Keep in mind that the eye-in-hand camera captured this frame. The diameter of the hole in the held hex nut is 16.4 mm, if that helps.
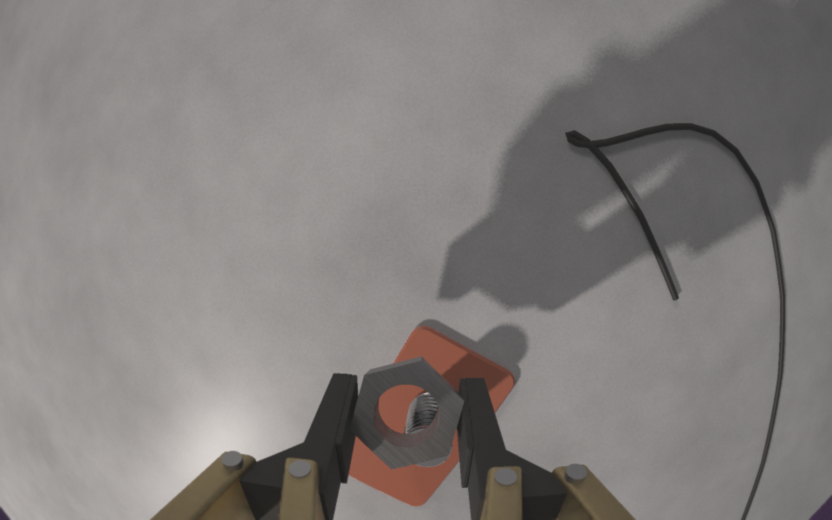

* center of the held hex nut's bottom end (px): (407, 406)
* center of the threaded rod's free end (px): (426, 448)
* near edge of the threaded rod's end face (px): (430, 428)
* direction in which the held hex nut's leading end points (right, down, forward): [0.00, 0.15, 0.99]
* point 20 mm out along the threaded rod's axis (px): (421, 488)
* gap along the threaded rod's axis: 4.5 mm
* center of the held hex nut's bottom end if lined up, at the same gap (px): (425, 456)
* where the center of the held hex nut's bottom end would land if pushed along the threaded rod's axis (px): (409, 398)
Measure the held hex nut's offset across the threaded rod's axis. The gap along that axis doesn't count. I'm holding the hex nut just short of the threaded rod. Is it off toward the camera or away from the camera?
It's off toward the camera.
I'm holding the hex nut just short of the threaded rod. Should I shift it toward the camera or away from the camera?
I should shift it away from the camera.
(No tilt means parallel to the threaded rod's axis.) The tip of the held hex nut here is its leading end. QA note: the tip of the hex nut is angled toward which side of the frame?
Left
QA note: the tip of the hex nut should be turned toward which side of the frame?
Right
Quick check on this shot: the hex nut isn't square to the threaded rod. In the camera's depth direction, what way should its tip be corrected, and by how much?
Toward the camera, 18°
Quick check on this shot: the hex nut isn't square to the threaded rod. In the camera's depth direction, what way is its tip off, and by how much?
Away from the camera, 18°
